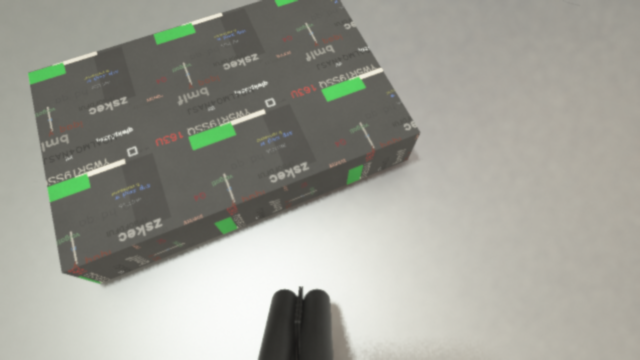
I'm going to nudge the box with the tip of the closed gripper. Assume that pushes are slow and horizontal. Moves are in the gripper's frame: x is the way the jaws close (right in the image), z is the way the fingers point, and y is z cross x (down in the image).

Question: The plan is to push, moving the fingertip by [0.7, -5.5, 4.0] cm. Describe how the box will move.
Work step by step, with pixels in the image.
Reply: The push goes from [301, 309] to [322, 131].
In the image, it goes mostly up.
The center of mass is at [224, 117]. Projected to the push's height, it's at [220, 109].
The push's line passes right of the center of mass.
Pushing up, right of the center of mass, turns it counterclockwise.
Answer: It slides, and turns counterclockwise by about 20° (seen from above).
